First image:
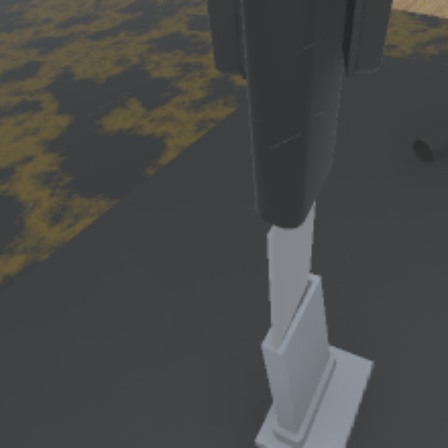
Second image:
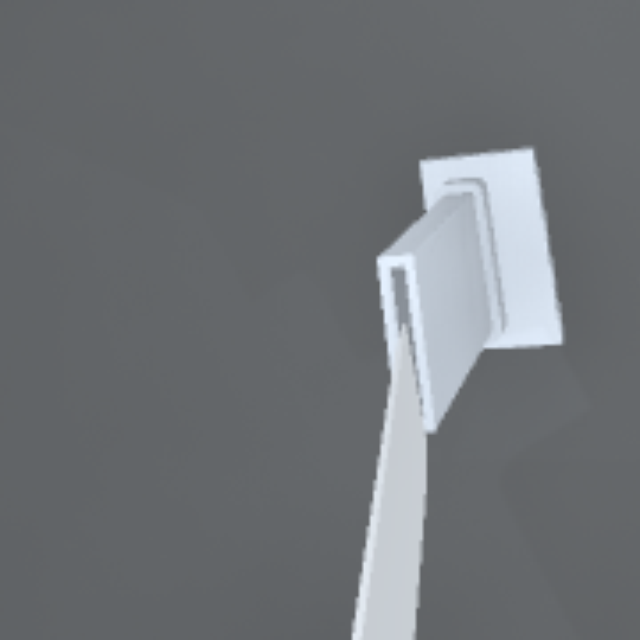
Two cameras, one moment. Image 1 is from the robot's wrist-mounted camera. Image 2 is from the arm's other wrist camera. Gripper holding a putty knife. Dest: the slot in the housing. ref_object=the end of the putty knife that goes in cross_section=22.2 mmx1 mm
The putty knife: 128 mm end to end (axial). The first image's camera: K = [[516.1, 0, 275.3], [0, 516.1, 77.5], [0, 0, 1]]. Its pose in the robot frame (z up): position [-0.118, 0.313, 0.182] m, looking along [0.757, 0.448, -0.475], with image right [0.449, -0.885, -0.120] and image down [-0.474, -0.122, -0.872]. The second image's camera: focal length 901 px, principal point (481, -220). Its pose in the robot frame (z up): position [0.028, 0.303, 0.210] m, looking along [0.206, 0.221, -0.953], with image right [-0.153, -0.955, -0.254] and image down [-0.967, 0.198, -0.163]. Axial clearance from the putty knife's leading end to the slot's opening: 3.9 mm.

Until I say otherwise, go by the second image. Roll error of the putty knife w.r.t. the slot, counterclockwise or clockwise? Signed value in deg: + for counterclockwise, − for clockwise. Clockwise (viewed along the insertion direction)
0
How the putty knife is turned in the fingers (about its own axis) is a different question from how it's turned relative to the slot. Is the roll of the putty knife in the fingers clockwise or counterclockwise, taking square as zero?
Clockwise
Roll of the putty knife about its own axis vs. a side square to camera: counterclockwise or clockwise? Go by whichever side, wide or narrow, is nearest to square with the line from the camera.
Counterclockwise
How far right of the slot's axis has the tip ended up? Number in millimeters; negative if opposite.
+3.1
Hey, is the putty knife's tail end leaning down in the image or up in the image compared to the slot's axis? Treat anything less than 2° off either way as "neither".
Down
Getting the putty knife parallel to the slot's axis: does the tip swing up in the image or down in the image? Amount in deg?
Down, 10°
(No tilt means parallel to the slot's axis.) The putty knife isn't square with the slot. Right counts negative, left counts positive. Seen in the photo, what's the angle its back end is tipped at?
-15°
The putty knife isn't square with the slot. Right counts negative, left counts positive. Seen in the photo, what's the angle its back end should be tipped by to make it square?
15°
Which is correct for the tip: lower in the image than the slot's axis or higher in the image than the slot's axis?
Lower
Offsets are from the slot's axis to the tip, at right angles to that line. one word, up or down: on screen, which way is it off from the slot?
down
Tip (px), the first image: (291, 316)
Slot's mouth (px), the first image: (292, 309)
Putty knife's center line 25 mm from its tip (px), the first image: (292, 278)
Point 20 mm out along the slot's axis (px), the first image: (285, 262)
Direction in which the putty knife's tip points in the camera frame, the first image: [0.01, 0.71, 0.71]
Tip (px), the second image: (414, 382)
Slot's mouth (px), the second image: (405, 342)
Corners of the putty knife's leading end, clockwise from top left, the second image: (403, 326), (406, 325), (426, 439), (423, 440)
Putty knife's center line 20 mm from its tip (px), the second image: (404, 474)
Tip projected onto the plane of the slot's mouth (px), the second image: (422, 372)
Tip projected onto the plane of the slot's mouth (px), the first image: (293, 325)
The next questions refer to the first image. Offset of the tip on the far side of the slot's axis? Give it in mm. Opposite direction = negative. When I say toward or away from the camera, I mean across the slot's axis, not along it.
-5.3
